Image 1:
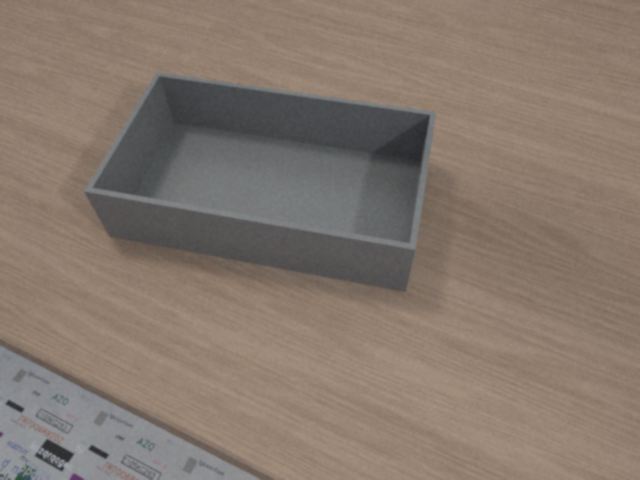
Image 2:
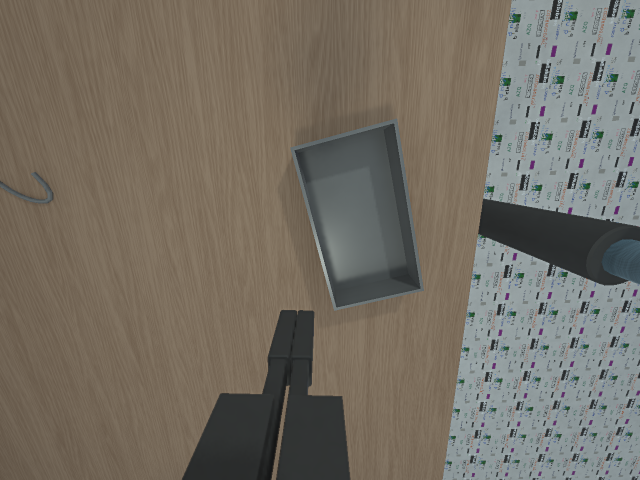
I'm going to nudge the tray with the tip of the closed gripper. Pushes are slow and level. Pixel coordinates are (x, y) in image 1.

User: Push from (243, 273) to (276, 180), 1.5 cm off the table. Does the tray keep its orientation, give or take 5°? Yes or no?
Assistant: Yes
